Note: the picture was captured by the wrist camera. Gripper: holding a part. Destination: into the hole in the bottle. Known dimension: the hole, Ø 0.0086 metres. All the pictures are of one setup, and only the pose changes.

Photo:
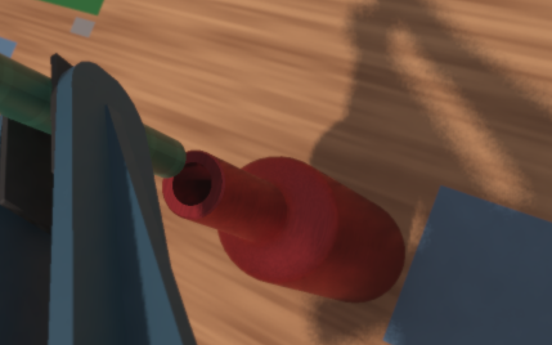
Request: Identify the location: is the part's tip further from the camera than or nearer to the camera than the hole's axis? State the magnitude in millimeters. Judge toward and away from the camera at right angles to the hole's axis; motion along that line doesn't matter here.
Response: 3.5 mm further

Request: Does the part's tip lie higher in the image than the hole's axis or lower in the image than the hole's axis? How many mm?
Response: 2.8 mm higher

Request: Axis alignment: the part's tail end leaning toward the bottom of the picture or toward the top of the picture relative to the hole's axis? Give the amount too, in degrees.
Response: 0°
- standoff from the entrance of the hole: 6.1 mm

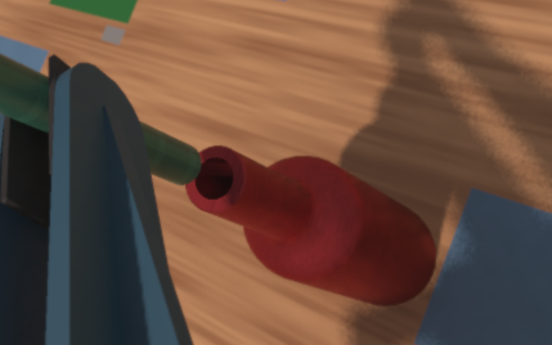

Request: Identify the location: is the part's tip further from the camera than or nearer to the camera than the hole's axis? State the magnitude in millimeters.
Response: 0.0 mm

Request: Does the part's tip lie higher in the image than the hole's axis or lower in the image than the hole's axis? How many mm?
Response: 0.0 mm

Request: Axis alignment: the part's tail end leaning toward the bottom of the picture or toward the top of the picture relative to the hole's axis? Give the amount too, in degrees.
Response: 0°
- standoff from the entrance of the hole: 11.7 mm

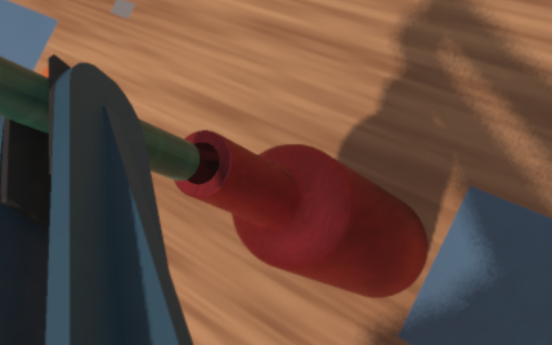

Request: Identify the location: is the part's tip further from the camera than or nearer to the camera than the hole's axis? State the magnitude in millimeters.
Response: 1.1 mm nearer

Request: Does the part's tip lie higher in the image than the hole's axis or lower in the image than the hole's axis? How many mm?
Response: 1.1 mm lower

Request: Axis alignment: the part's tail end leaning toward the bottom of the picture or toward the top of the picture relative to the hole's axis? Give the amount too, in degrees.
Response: 1° down
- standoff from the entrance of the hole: 7.9 mm

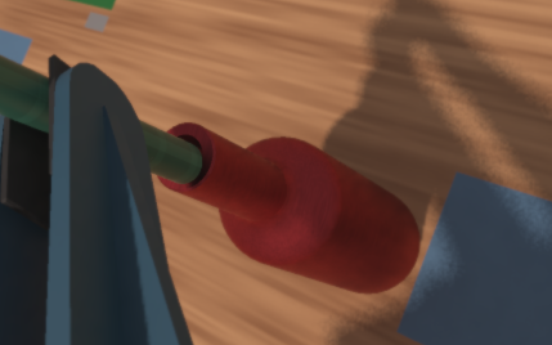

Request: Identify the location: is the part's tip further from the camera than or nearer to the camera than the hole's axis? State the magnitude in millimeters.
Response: 1.8 mm nearer

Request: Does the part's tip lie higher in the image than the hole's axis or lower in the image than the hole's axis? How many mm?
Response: 1.2 mm lower

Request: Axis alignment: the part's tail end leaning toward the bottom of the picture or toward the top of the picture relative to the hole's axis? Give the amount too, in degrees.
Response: 1° down
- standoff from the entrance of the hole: 1.4 mm
